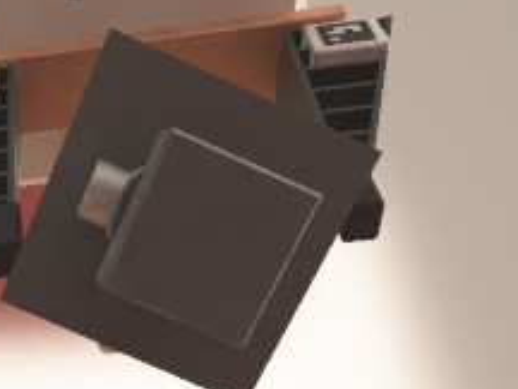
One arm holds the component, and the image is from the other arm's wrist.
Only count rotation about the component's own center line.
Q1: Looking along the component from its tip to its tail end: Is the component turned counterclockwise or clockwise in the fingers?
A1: clockwise
